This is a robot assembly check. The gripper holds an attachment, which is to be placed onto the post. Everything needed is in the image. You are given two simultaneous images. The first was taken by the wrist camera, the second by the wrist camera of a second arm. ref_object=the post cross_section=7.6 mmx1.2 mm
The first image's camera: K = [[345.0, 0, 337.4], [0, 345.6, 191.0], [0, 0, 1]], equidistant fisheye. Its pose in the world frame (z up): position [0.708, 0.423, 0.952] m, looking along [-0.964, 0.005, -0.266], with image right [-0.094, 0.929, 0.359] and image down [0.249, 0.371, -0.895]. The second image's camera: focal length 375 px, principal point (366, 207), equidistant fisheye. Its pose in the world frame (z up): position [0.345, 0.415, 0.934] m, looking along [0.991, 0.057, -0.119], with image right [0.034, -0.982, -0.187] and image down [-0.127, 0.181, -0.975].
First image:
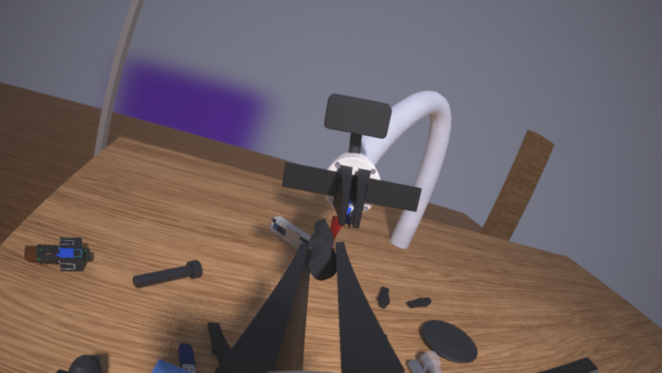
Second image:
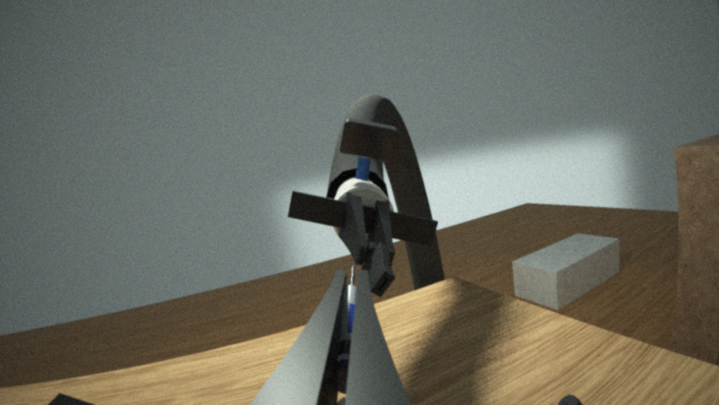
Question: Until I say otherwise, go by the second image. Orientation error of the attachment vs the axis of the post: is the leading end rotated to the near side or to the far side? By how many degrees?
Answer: near side, 7 degrees
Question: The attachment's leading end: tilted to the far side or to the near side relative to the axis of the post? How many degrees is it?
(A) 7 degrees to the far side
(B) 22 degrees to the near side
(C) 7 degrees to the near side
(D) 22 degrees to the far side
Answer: C
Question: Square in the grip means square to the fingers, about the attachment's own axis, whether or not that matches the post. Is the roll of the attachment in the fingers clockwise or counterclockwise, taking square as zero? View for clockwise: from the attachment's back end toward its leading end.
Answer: counterclockwise
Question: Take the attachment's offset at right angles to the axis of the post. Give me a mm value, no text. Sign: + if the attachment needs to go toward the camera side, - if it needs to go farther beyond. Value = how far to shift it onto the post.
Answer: 7.2
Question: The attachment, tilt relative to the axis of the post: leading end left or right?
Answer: right
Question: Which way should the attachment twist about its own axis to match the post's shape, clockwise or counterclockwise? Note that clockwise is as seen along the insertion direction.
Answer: clockwise
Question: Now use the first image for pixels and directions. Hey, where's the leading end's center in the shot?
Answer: (324, 229)
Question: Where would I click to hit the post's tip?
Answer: (350, 222)
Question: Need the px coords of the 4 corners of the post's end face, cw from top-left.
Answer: (350, 215), (352, 216), (350, 228), (348, 227)
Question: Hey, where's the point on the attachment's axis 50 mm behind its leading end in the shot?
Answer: (322, 264)
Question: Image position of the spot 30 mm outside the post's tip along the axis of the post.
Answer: (350, 232)
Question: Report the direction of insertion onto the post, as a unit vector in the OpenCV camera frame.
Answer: [0.03, -0.08, 1.00]
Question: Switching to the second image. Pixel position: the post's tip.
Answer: (353, 272)
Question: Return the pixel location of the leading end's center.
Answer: (382, 284)
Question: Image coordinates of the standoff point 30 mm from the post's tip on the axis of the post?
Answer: (355, 247)
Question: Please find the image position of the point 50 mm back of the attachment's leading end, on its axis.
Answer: (373, 253)
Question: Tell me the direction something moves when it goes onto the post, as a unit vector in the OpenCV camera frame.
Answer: [0.00, 0.30, -0.95]
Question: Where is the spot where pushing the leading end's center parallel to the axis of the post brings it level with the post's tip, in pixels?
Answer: (383, 285)
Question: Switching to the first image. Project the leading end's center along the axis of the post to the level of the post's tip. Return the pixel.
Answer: (324, 229)
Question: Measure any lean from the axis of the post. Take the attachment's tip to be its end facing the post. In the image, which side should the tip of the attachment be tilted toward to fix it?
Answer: Right
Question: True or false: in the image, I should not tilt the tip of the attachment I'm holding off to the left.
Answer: True
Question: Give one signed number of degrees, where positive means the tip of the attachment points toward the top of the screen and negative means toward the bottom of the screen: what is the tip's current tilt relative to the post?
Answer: 8
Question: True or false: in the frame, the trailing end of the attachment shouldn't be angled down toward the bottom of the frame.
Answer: True
